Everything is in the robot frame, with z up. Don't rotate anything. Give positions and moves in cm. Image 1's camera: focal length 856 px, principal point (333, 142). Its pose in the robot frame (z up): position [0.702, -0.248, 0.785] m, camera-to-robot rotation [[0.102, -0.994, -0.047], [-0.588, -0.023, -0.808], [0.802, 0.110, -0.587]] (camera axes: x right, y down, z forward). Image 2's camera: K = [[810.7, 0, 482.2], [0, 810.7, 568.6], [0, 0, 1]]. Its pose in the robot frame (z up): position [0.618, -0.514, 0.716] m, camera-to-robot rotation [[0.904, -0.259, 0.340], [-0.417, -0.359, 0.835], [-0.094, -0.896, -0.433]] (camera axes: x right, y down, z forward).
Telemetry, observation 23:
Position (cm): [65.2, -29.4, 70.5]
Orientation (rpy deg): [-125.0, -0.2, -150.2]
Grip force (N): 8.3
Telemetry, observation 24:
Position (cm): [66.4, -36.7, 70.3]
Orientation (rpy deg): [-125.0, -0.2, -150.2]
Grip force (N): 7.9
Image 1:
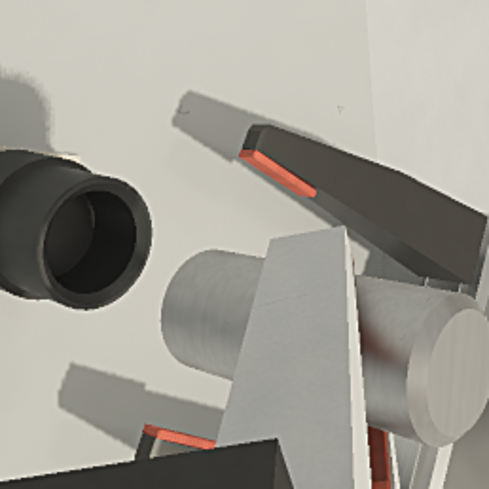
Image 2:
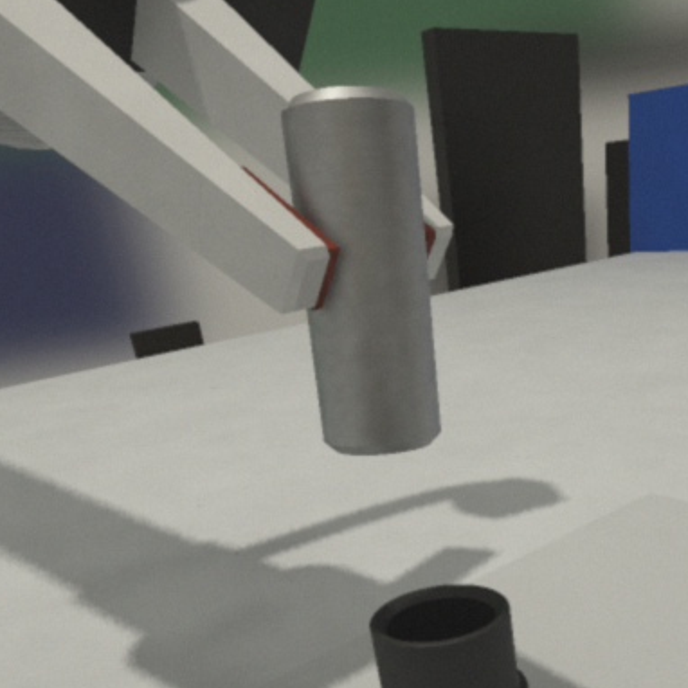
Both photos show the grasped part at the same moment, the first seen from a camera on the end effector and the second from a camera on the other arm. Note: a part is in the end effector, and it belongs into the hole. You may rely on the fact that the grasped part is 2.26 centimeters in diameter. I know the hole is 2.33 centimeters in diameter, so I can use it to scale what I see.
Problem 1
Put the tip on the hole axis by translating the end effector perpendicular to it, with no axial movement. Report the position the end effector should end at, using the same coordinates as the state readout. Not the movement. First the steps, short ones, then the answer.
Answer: Now at [66.4, -36.7, 70.3]
Move by [0.6, -0.1, 0.0]
x: 66.4 + 0.6 = 67.0
y: -36.7 - 0.1 = -36.8
z: 70.3 + 0.0 = 70.3
Final answer: [67.0, -36.8, 70.3]
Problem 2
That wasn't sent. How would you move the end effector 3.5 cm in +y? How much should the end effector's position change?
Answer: [0.0, 3.5, 0.0]
